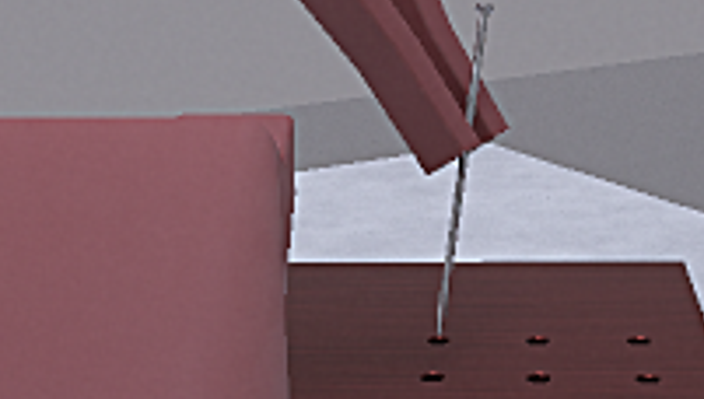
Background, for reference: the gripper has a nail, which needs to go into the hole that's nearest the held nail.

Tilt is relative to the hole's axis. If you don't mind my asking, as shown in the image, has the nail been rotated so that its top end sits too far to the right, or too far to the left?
Its top end sits 9° too far to the right.
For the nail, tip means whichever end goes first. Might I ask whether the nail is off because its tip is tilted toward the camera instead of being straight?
Yes
